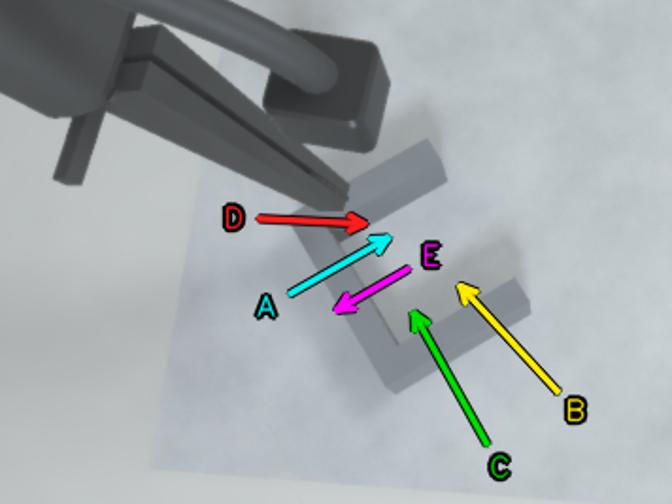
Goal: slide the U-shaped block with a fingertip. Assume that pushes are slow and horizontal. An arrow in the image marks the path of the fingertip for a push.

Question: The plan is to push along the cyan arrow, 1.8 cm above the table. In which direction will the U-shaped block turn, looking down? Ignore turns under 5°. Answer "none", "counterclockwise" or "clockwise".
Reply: clockwise
